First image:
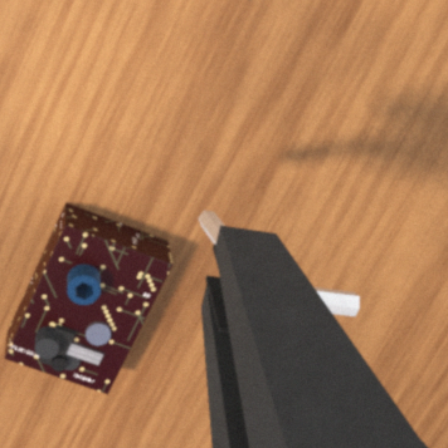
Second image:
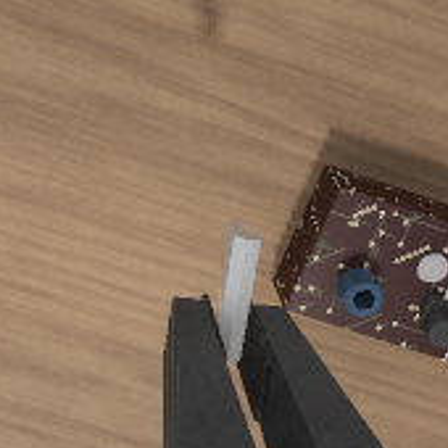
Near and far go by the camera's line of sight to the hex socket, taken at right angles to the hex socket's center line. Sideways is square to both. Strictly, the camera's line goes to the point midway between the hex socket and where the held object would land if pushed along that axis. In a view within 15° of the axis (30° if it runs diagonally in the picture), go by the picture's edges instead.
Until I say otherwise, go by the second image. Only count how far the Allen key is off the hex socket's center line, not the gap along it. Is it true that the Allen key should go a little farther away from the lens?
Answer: Yes

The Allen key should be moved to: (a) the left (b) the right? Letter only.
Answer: b

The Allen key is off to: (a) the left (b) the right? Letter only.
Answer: a

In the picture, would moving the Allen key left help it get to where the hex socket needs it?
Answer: No

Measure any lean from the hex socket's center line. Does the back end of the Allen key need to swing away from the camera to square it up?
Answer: Yes

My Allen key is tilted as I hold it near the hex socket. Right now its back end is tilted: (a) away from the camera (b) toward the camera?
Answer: b

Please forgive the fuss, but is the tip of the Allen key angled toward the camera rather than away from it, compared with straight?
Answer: No

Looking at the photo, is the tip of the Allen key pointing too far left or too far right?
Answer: It's pointing too far right.

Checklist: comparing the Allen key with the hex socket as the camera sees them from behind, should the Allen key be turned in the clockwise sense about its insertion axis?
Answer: Yes
